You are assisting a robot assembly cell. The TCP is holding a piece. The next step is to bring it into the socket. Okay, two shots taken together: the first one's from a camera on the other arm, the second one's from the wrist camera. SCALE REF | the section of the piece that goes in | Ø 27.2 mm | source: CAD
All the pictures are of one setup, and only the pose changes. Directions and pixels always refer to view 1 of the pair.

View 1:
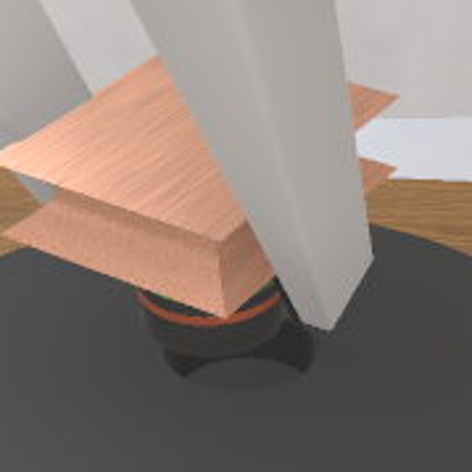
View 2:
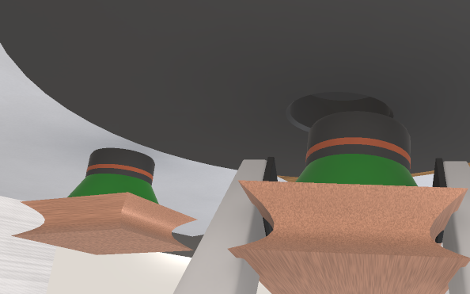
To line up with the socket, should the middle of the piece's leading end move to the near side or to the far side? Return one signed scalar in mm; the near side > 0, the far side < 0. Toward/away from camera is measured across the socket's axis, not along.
+2

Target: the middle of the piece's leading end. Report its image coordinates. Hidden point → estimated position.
(214, 314)

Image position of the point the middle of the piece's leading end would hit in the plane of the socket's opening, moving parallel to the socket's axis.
(215, 340)

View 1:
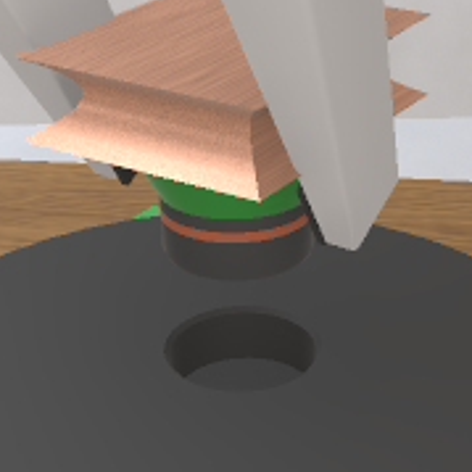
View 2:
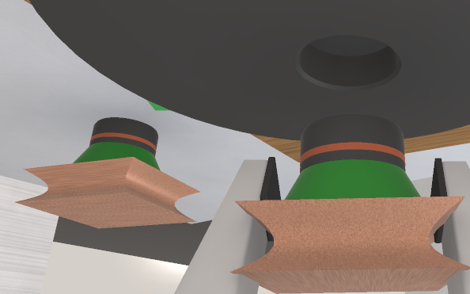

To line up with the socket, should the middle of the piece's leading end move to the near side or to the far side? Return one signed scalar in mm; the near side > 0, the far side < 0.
+2

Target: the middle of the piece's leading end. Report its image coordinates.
(238, 247)

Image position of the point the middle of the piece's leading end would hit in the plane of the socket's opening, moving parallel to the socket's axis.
(242, 339)
